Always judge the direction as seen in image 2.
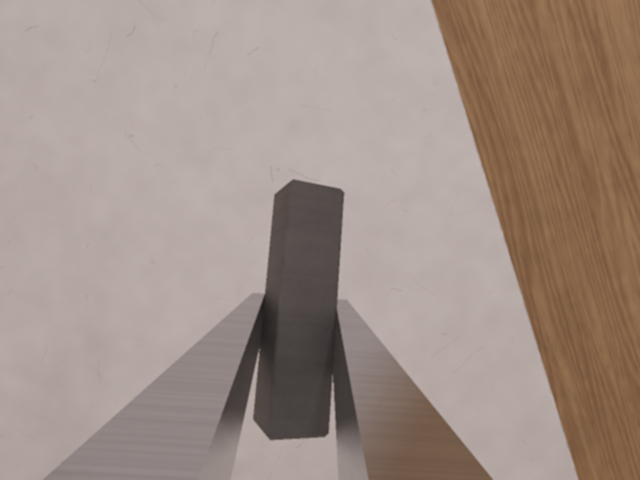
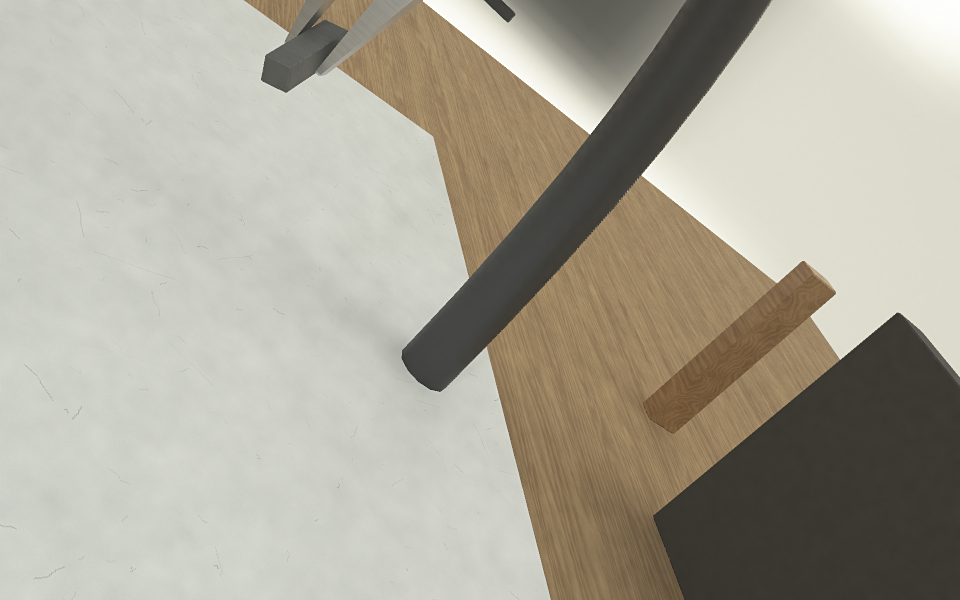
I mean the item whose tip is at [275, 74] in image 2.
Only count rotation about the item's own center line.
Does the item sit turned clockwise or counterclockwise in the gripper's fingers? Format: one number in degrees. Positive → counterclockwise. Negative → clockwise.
20

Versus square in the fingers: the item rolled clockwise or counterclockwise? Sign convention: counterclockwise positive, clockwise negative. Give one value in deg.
20
